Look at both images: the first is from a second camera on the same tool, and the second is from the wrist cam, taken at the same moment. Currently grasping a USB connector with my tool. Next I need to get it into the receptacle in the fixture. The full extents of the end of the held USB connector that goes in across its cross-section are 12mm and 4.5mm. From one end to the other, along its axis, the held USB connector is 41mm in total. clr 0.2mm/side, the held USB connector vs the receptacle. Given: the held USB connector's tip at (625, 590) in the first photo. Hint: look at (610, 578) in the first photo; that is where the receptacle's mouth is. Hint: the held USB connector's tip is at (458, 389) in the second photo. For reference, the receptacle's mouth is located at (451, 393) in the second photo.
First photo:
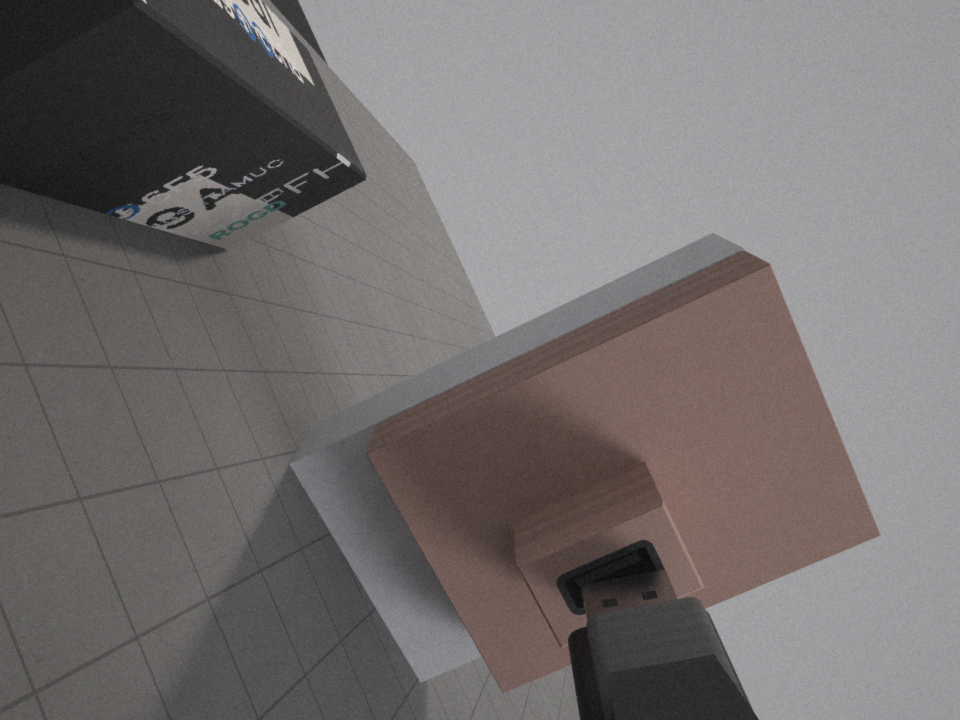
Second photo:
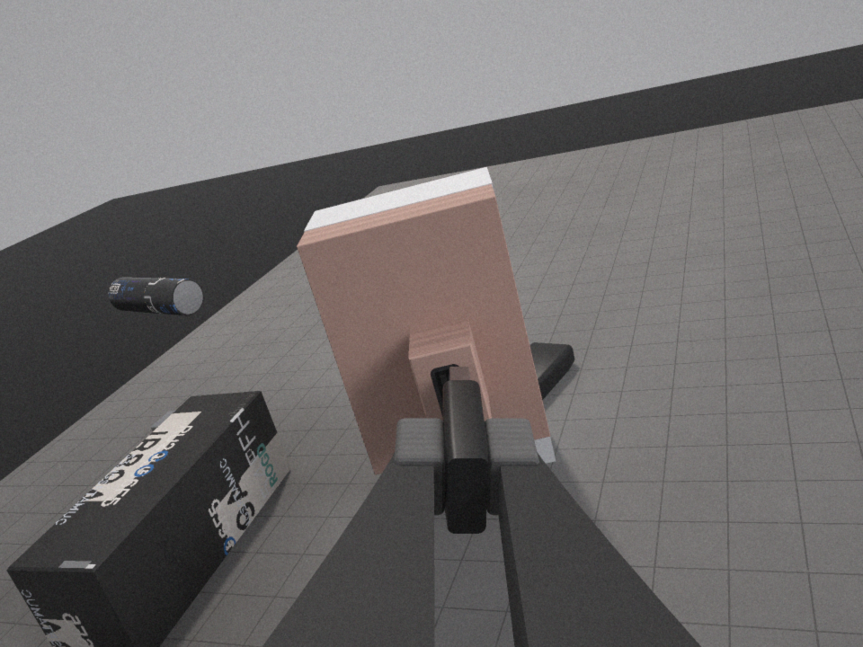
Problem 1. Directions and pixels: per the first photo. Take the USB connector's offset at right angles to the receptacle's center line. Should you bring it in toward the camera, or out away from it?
In toward the camera
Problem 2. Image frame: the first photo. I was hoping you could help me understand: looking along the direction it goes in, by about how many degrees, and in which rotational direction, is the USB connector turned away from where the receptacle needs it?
15° clockwise
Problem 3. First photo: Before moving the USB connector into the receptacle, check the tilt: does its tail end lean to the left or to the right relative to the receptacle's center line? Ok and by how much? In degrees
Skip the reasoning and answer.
0 deg
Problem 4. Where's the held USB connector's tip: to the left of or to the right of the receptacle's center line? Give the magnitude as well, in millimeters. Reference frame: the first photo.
right, 1.4 mm
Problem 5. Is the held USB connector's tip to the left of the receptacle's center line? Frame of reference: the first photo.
no
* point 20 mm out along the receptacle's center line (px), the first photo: (635, 667)
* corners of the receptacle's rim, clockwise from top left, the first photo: (562, 581), (645, 545), (659, 574), (577, 609)
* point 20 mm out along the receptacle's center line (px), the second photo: (453, 439)
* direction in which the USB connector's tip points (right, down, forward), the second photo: [0.00, -0.39, 0.92]
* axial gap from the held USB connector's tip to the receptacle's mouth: 1.2 mm
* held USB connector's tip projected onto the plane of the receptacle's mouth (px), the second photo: (458, 387)
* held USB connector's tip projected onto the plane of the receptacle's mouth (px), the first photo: (624, 586)
